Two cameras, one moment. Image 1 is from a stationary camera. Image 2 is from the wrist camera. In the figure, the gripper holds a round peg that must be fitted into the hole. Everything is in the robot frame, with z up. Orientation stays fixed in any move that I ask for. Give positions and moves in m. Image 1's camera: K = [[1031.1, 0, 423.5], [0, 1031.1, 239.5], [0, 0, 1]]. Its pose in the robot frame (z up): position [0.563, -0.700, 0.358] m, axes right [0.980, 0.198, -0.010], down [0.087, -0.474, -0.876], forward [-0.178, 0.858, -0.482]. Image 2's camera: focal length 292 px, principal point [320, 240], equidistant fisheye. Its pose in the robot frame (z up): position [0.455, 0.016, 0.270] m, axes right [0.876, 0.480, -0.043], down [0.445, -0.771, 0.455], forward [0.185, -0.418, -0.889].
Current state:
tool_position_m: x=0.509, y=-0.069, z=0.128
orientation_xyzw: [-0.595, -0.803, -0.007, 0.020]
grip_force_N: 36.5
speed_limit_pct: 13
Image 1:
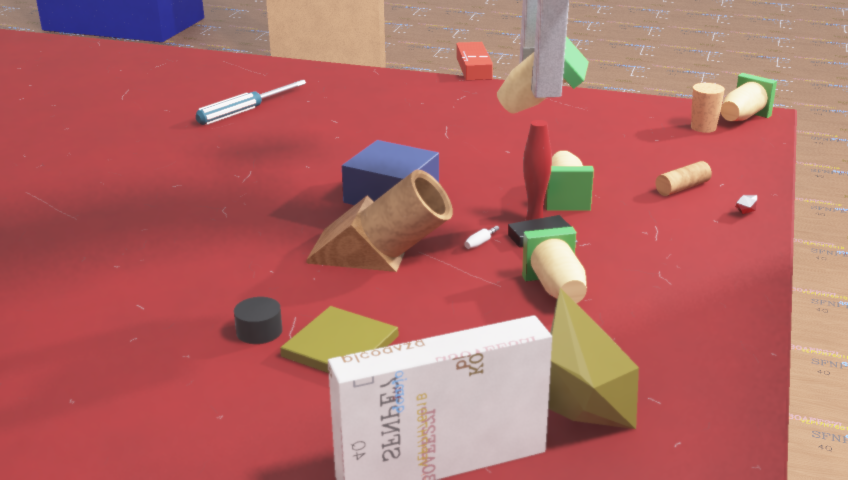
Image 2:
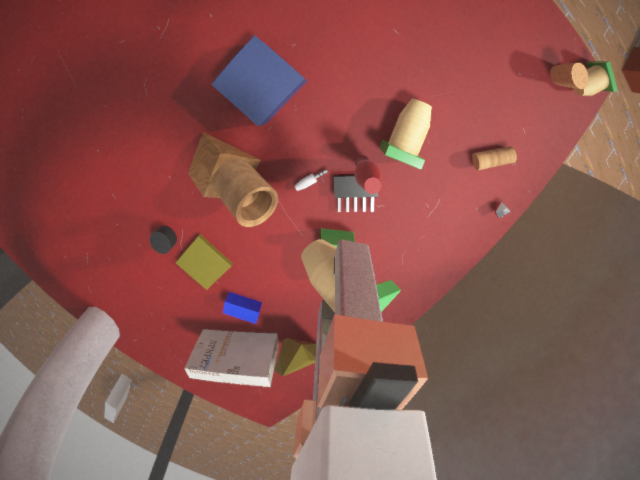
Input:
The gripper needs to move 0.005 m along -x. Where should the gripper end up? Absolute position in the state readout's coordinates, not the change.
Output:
x=0.504, y=-0.069, z=0.128
